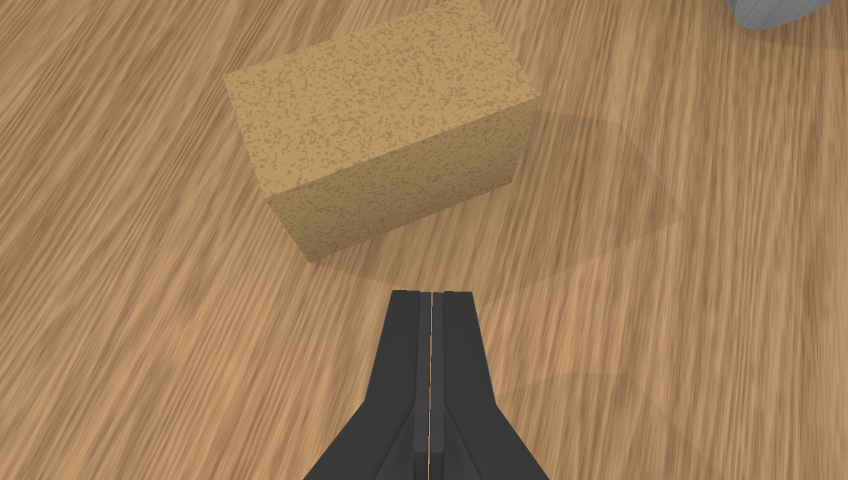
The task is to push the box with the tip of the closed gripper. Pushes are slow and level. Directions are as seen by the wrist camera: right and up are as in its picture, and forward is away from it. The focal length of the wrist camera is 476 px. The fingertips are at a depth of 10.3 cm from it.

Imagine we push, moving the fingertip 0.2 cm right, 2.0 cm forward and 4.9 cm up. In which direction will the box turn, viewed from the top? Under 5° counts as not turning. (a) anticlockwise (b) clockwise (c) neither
a
